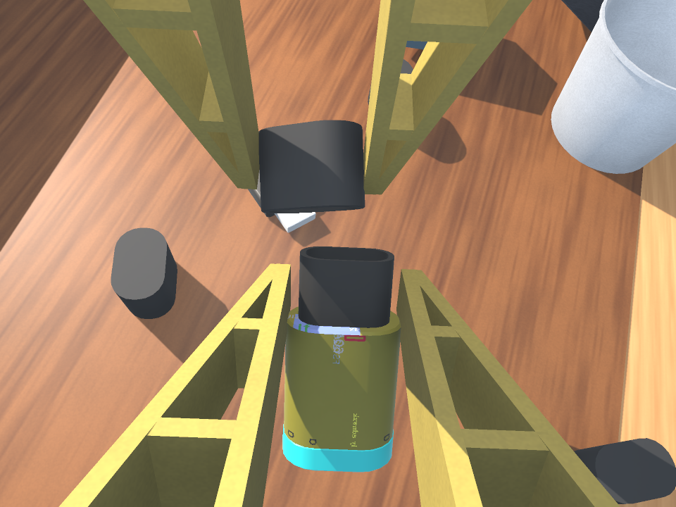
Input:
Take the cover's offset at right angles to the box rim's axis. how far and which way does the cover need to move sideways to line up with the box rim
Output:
8.7 mm right
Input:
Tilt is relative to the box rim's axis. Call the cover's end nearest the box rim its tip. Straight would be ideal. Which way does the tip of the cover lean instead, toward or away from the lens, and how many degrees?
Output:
Toward the lens, 14°
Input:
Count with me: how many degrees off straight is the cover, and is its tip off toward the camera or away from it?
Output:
14 degrees, toward the camera.
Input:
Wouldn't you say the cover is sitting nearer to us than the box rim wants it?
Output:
No
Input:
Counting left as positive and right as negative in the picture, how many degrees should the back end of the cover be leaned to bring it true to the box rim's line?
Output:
-4°
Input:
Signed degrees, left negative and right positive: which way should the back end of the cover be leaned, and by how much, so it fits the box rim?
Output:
+4°
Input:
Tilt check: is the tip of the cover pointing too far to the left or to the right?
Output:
right
